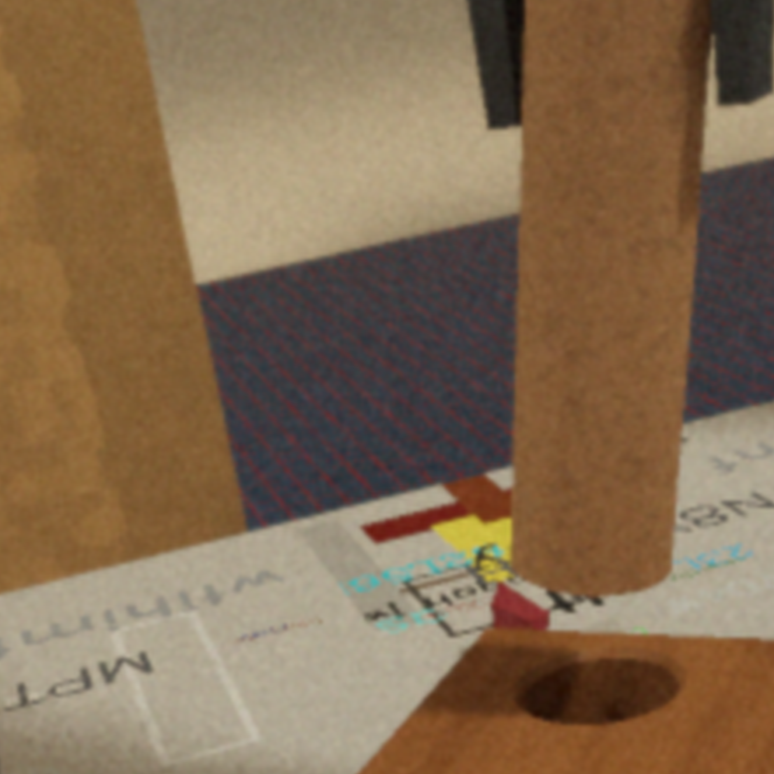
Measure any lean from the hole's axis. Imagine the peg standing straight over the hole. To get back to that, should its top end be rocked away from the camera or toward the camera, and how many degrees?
Away from the camera, 1.7 degrees.
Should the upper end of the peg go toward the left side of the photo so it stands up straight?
Yes
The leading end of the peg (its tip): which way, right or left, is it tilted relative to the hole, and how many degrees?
Left, 8.9°
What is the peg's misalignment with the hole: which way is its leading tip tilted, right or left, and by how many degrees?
Left, 8.9 degrees
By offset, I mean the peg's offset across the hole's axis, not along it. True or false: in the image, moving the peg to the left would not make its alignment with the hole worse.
True
